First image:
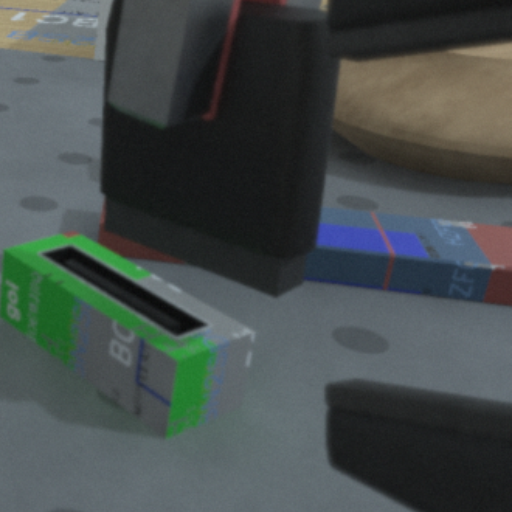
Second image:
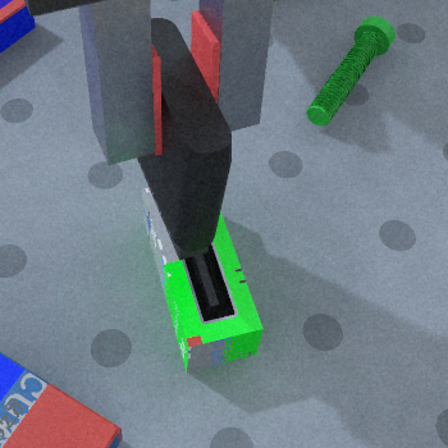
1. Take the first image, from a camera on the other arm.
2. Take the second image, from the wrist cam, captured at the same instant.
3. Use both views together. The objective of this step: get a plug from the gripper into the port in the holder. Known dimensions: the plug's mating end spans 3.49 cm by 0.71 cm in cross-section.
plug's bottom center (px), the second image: (167, 197)

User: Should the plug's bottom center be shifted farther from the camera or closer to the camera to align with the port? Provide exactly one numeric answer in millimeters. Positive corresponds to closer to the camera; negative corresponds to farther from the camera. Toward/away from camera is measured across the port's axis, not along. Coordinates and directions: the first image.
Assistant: -4.1

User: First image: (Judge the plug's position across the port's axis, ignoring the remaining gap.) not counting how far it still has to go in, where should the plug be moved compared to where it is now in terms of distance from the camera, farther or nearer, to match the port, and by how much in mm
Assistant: farther, 4.1 mm
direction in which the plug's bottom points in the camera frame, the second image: [-0.08, 0.59, 0.80]
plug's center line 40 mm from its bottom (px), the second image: (179, 90)

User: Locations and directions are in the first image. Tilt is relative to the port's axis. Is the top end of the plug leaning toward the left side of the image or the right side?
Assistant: Left side

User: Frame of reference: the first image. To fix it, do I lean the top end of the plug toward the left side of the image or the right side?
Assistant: Right side
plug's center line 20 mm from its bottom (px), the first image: (205, 144)

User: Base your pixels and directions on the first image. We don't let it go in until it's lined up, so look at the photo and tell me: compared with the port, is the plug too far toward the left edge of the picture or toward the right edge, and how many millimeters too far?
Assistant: Toward the right edge, 12.2 mm

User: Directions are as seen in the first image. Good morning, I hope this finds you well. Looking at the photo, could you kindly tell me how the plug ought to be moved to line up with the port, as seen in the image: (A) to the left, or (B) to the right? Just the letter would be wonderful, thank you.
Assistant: A

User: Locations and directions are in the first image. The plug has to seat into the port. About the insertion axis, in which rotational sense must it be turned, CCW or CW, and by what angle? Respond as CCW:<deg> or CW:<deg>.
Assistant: CW:6

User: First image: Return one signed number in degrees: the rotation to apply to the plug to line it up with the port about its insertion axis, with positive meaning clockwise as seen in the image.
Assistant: 6
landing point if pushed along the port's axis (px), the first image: (188, 308)
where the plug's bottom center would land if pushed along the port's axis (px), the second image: (167, 219)
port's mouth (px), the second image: (199, 254)
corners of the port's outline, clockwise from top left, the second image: (166, 200), (194, 194), (235, 314), (203, 322)
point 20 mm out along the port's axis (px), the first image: (130, 185)
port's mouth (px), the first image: (118, 287)
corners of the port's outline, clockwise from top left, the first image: (40, 253), (70, 245), (209, 325), (176, 337)
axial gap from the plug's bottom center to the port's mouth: 10.2 mm
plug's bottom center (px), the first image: (196, 256)
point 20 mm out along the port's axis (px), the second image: (202, 209)

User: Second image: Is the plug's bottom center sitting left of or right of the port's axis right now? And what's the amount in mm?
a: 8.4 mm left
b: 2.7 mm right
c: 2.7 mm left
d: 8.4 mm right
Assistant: a

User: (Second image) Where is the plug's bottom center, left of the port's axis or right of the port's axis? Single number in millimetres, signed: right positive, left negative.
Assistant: -8.4

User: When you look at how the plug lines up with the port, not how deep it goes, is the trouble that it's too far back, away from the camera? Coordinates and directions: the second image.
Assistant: Yes
